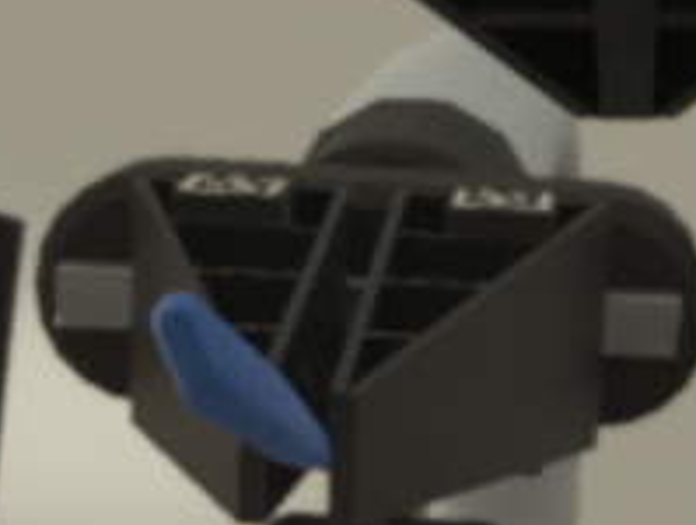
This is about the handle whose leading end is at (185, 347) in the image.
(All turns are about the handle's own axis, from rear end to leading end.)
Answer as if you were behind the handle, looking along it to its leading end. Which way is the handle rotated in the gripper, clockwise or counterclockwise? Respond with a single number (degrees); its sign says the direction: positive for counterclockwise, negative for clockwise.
-28

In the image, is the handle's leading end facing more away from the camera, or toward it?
Toward

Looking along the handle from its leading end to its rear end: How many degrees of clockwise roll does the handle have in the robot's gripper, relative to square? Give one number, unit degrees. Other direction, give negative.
-28

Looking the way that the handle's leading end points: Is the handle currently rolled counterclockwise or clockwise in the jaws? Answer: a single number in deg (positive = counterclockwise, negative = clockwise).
-28
